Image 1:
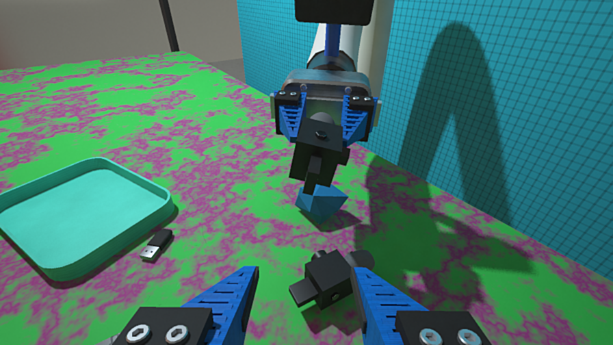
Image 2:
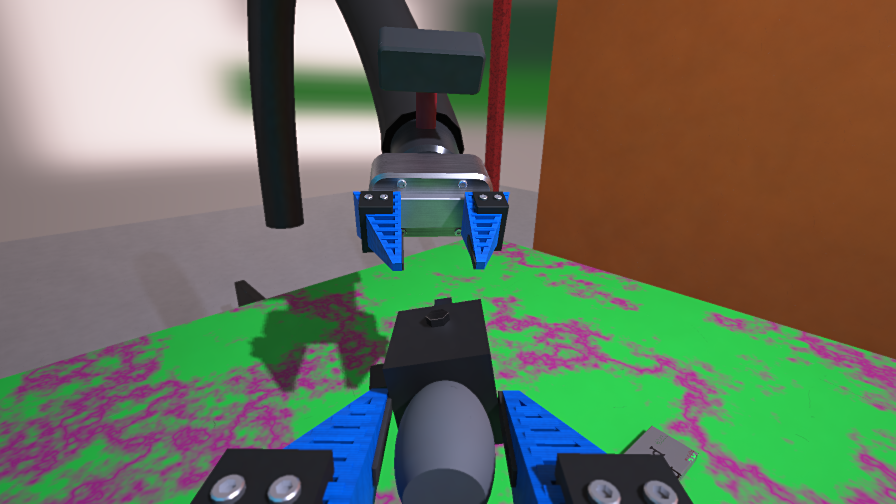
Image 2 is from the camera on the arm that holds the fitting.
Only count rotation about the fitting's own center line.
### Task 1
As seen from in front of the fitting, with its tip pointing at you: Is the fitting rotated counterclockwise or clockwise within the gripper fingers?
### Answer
Clockwise
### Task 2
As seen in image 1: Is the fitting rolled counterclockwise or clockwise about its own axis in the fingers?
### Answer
Clockwise
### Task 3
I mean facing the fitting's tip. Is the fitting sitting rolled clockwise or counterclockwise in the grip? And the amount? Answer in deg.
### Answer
Clockwise, 10.3 degrees
